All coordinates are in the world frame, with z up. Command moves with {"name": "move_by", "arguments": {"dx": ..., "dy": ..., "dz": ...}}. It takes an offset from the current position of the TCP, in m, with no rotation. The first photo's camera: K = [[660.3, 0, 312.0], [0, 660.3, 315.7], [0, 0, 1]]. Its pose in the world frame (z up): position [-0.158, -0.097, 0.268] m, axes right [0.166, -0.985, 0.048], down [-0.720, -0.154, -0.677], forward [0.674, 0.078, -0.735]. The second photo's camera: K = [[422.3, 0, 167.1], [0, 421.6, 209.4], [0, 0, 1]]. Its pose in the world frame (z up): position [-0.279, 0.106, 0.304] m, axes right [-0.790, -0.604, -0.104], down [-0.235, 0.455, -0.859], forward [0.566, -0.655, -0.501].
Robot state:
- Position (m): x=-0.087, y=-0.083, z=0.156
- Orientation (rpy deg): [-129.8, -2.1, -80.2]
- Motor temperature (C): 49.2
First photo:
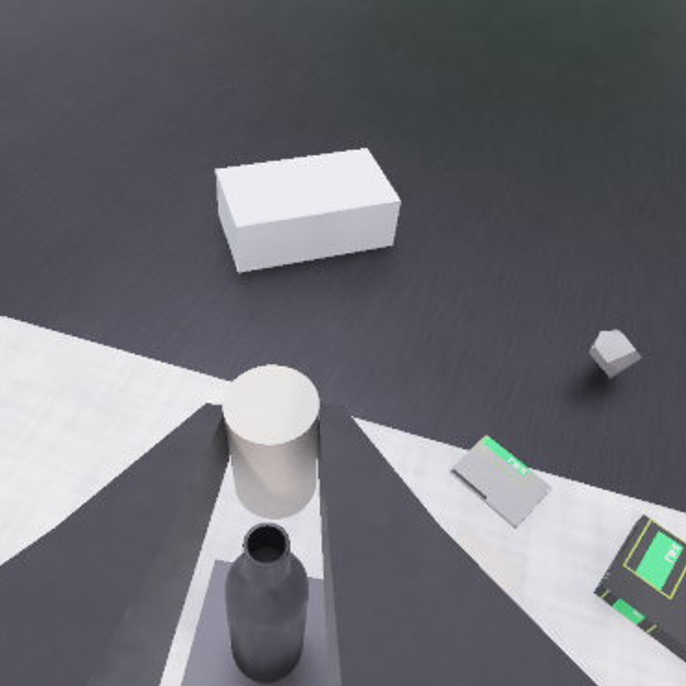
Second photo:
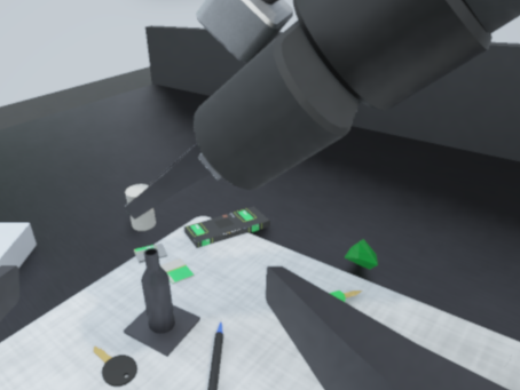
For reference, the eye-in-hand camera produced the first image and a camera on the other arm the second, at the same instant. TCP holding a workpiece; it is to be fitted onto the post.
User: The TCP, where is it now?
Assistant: x=-0.087, y=-0.083, z=0.156

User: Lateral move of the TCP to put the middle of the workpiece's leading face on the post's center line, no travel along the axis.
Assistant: {"name": "move_by", "arguments": {"dx": -0.004, "dy": 0.001, "dz": 0.000}}
